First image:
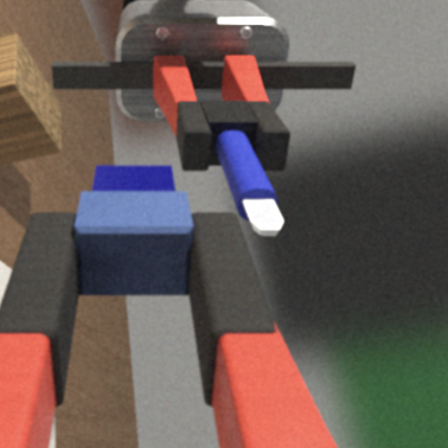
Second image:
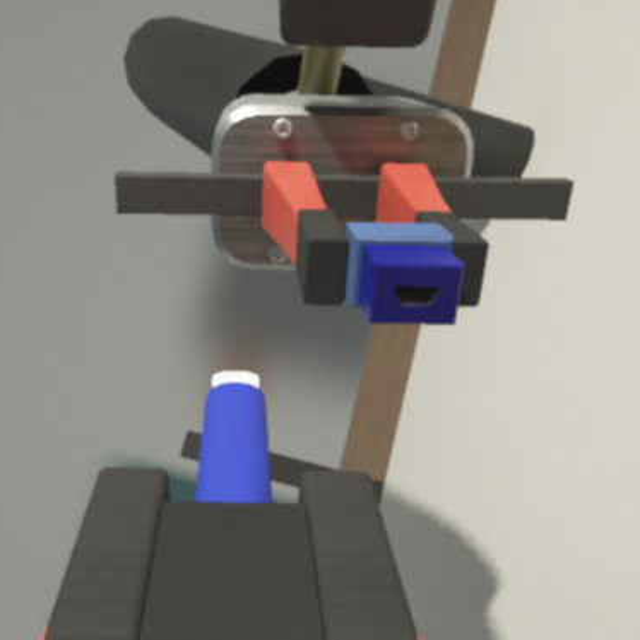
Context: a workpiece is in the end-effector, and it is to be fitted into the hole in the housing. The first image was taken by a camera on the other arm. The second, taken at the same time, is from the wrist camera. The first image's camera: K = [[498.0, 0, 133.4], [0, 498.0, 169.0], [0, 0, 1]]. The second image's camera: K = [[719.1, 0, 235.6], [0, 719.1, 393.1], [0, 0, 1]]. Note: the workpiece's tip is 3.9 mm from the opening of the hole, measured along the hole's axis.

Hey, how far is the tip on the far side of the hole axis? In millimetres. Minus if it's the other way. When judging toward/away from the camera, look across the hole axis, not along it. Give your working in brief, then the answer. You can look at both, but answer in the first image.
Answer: The first image: tip at (269, 232), hole at (133, 187)
The second image: tip at (235, 376), hole at (416, 295)
Let g be the gap along the axis, d the offset away from the first image's camera, and s the offset to the right in the first image
s ≈ 24.3 mm
In the first image it looks -9.5 mm out along the axis: 0.48 g - 0.85 d + 0.23 s = -9.5
In the second image it looks -5.9 mm out along the axis: 0.38 g + 0.54 d - 0.75 s = -5.9
Solving: g = 4.0 mm, d = 20.0 mm
Final answer: 20.0
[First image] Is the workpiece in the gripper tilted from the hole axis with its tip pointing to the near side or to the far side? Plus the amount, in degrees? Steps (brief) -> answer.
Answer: Tip at (269, 232)
50 mm back along its center line: (229, 139)
If it were straight, that would be at (229, 139)
The difference has a component of 0.0 px to the near side
At about 3.0 px/mm, that's 0.0 / 3.0 = 0.0 mm
Its tail end leans asin(0.0 / 50) = 0° that way
Final answer: 0°
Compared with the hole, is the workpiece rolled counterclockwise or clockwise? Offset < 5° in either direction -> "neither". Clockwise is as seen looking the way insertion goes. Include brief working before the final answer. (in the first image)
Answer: Across its tip, its midline runs from (259, 232) to (278, 232)
Matched to the hole, that would run from (259, 232) to (278, 232)
So it's rolled about 0°
Final answer: neither
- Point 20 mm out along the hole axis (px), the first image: (133, 145)
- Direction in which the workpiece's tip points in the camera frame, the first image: [0.00, 0.45, -0.89]
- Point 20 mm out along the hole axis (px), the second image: (448, 341)
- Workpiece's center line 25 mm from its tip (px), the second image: (234, 454)
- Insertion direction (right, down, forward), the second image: [0.01, -0.43, 0.90]
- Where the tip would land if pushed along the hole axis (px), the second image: (236, 367)
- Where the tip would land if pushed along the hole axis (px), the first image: (273, 243)
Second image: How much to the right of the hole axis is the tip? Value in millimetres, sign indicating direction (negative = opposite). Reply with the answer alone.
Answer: -31.4
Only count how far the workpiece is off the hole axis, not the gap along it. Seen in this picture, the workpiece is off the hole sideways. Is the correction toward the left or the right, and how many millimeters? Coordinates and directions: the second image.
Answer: Toward the right, 31.4 mm
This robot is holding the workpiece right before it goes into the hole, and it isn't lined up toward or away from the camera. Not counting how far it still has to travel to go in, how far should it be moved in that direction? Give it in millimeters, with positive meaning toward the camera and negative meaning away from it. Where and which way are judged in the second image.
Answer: +3.0 mm
